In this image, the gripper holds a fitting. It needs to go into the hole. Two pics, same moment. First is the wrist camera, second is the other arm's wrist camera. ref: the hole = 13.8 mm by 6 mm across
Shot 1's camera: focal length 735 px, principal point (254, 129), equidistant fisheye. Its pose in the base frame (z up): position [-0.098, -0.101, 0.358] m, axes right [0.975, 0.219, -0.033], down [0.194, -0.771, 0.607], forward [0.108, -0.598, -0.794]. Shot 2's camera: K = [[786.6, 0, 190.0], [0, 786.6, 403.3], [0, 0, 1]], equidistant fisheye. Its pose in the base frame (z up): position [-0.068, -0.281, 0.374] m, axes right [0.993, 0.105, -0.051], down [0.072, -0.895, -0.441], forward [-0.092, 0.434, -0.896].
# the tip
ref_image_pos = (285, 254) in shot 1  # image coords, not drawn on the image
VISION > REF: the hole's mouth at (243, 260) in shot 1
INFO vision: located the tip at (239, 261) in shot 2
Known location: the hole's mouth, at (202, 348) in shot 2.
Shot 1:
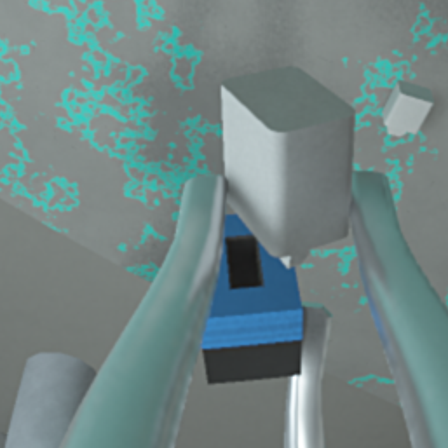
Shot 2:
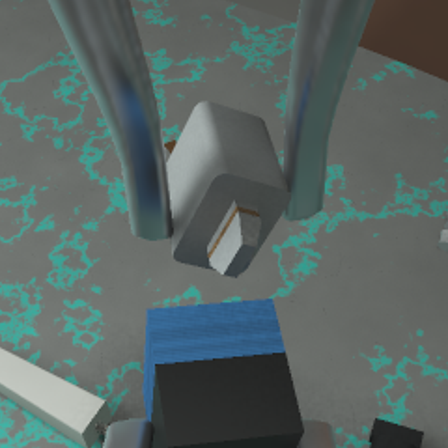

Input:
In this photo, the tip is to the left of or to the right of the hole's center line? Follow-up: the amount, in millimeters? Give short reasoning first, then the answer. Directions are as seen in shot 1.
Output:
Tip at (285, 254), hole at (243, 260)
Gap along the axis ≈ 11.3 mm
Pushed straight in, it lands at (285, 292)
Its miss has a component of 40.2 px to the right
Scale that way ≈ 4.93 px/mm
Offset = 40.2 / 4.93 = 8.2 mm
Final answer: 8.2 mm right
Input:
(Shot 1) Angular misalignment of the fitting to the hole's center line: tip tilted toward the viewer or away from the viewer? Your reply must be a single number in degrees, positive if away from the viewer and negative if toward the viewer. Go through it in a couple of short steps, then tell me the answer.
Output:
If it were straight, the fitting would be seen about 42° from end-on
It's seen about 52° from end-on
Its rear end leans 52 - 42 = 10° away from the viewer, so its tip points toward the viewer
Final answer: -10
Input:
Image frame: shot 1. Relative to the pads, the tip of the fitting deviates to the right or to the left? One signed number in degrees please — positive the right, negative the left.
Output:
-2
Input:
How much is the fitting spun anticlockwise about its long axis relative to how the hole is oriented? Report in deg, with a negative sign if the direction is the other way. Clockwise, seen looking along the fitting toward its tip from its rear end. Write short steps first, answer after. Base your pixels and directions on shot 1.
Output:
Across its tip, its midline runs from (278, 256) to (291, 252)
Matched to the hole, that would run from (277, 255) to (292, 254)
So it's rolled about 20° anticlockwise
Final answer: +20
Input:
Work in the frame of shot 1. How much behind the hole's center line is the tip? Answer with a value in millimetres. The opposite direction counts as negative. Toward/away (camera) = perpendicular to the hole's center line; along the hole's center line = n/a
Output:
-9.1
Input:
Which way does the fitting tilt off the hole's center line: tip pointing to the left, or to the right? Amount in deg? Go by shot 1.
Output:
1° left
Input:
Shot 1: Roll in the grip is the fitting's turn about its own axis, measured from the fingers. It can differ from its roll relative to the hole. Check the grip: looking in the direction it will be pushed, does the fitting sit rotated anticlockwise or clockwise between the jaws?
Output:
It sits rotated anticlockwise between the jaws.
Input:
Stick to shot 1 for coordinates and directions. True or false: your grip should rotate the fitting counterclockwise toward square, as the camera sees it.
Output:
False
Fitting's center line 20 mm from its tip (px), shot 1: (285, 163)
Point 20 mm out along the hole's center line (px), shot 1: (238, 190)
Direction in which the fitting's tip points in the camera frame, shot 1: [0.02, 0.88, 0.47]
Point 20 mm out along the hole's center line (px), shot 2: (185, 258)
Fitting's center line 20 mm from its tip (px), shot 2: (221, 190)
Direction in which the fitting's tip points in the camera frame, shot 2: [0.13, 0.80, -0.58]
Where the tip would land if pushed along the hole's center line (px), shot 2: (251, 315)
